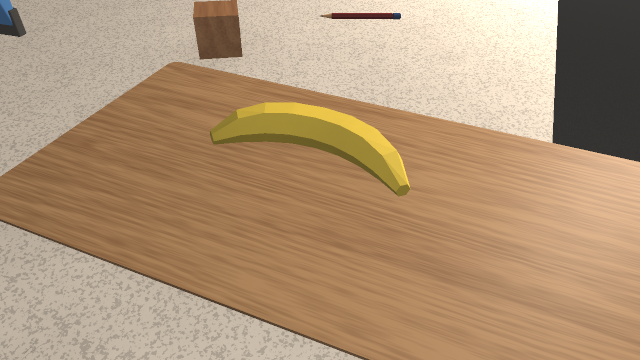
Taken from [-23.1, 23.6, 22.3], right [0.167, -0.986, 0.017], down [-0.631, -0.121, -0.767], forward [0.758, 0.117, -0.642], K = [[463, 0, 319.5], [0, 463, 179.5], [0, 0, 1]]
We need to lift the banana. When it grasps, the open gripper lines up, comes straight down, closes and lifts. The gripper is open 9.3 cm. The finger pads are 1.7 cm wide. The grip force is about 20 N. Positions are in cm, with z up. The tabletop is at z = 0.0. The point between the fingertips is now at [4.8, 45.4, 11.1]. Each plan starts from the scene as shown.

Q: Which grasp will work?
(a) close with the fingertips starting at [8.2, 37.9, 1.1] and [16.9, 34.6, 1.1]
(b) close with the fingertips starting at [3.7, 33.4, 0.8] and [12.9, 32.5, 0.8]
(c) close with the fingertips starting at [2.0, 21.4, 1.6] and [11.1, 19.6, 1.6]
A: (b)
